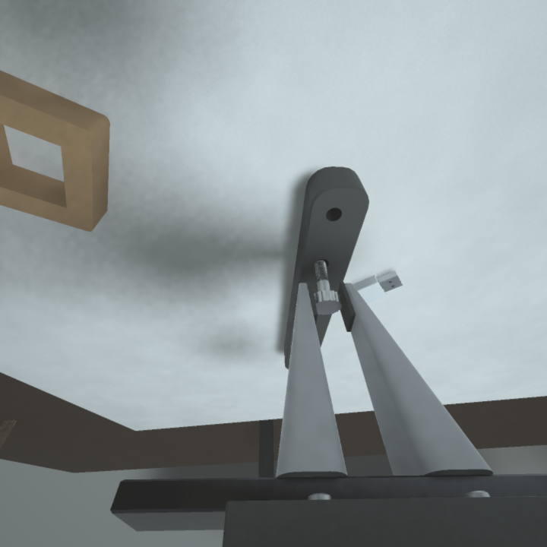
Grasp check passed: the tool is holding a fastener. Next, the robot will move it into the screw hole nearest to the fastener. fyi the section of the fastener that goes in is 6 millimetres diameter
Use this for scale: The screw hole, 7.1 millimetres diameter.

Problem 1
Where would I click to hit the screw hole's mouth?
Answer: [322, 264]

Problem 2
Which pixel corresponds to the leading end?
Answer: [320, 263]

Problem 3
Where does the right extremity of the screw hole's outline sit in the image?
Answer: [328, 262]

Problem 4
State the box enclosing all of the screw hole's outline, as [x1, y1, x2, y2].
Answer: [315, 259, 328, 268]

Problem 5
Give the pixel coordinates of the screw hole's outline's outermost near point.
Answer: [321, 259]

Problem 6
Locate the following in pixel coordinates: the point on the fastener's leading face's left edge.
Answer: [314, 264]

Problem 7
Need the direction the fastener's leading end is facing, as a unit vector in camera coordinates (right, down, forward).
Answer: [-0.01, -0.81, 0.59]

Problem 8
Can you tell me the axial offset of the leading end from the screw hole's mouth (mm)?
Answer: 1

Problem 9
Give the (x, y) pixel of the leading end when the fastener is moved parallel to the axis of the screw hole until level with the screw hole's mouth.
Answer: [320, 263]

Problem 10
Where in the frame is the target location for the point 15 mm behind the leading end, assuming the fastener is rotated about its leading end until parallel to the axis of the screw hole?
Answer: [324, 284]

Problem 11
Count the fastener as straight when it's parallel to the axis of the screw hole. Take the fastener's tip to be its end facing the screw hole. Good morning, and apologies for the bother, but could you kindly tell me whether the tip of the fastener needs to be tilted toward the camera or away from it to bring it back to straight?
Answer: Away

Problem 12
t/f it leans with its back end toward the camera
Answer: false

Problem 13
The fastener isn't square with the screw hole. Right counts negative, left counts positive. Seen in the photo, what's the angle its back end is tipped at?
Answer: 2°

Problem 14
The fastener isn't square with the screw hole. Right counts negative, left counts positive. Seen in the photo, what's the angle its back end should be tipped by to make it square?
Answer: -2°

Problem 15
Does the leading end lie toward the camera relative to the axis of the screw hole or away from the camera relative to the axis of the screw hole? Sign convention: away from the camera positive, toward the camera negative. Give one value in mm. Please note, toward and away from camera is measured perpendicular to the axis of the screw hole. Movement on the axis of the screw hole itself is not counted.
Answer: -1
